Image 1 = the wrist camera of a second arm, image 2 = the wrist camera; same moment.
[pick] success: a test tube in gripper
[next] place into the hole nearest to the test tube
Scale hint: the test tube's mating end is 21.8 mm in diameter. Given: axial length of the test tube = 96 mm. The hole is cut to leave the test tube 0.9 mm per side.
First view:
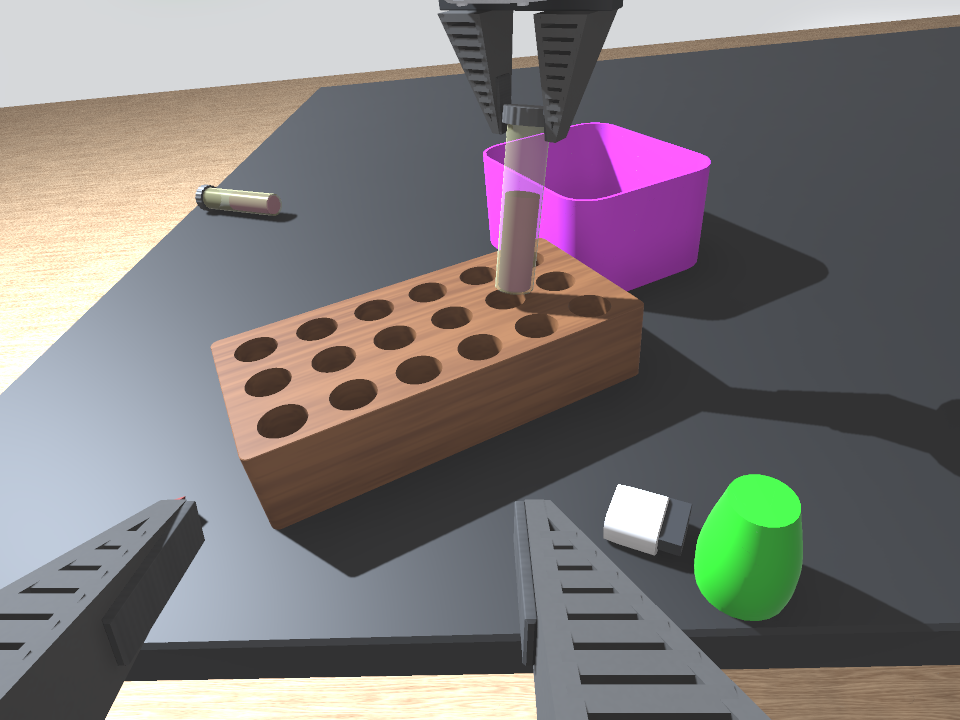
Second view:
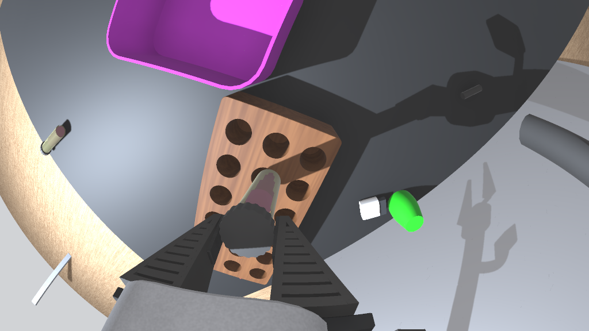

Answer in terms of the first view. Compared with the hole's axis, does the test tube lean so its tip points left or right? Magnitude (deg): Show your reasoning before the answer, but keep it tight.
Tip at [514, 288]
50 mm back along its center line: [522, 200]
If it were straight, that would be at [508, 205]
The difference has a component of 14.2 px right
At about 1.91 px/mm, that's 14.2 / 1.91 = 7.4 mm
Its rear end leans asin(7.4 / 50) = 9° that way, so its tip points left
Final answer: Left, 9°
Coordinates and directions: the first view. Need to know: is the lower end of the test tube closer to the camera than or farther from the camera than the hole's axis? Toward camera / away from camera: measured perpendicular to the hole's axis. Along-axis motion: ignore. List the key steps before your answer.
The first view: tip at [514, 288], hole at [505, 298]
The second view: tip at [268, 180], hole at [263, 178]
Let g be the gap along the axis, d the offset away from the first view's camera, and s the offset to the right in the first view
s ≈ 5.4 mm
In the first view it looks 5.2 mm out along the axis: 0.86 g + 0.51 d = 5.2
In the second view it looks 4.6 mm across the axis (right is positive): -0.85 d + 0.53 s = 4.6
Solving: g = 7.3 mm, d = -2.0 mm
Final answer: Closer
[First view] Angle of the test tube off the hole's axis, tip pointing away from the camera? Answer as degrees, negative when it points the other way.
-10
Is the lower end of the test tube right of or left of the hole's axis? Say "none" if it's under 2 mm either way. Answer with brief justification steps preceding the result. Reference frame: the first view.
Tip at [514, 288], hole at [505, 298]
Gap along the axis ≈ 7.3 mm
Pushed straight in, it lands at [514, 299]
Its miss has a component of 9.3 px right
Scale that way ≈ 1.73 px/mm
Offset = 9.3 / 1.73 = 5.4 mm
Final answer: Right
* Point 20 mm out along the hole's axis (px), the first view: [503, 267]
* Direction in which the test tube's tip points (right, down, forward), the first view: [-0.06, 0.89, 0.45]
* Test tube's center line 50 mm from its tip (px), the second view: [260, 200]
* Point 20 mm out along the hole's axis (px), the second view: [260, 190]
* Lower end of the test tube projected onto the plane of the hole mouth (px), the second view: [269, 177]
